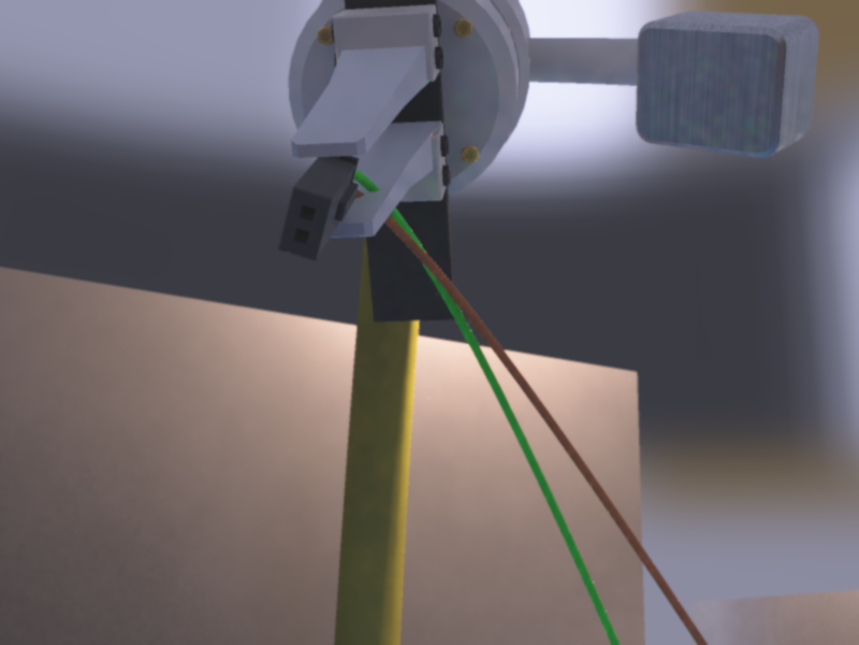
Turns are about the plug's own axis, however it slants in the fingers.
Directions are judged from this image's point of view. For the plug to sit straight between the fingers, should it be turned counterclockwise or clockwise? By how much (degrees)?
counterclockwise, 20°
